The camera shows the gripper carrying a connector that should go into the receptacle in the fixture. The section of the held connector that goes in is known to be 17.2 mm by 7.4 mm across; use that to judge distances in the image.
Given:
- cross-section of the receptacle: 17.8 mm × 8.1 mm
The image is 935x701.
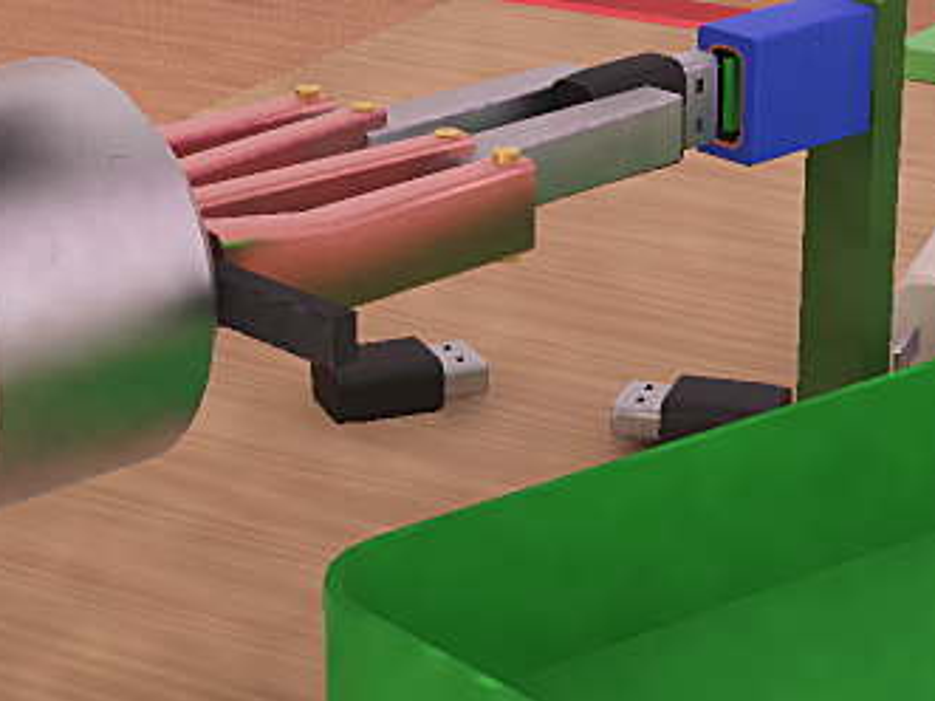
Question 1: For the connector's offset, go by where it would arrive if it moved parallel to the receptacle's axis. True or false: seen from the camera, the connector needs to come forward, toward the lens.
True
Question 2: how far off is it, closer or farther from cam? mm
farther, 2.1 mm
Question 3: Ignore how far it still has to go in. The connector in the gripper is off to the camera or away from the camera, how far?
Away from the camera, 2.1 mm.
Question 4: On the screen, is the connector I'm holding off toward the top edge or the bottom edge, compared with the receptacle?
top
